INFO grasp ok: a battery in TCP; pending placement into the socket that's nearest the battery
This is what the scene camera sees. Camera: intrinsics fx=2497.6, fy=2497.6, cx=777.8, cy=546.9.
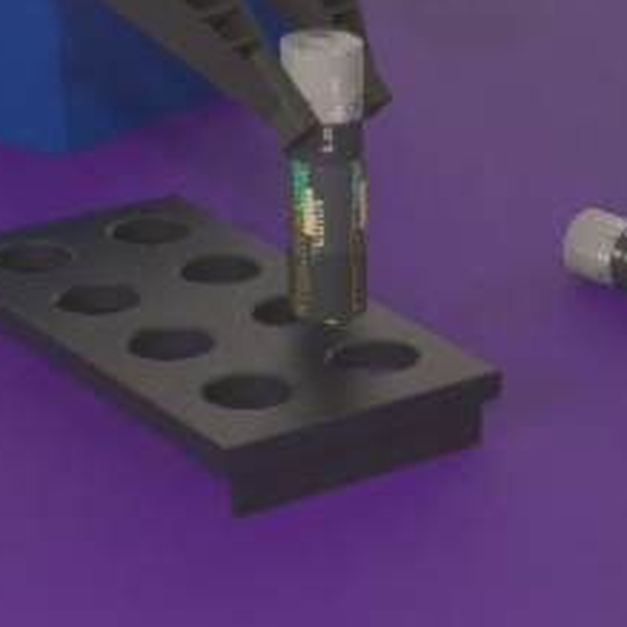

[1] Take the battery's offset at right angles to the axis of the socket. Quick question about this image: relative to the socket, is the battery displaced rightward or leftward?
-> It's displaced rightward.

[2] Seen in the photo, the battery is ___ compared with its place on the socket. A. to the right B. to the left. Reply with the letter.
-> A

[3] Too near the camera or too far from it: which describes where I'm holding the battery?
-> Too near the camera.

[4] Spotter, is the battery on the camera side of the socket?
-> Yes
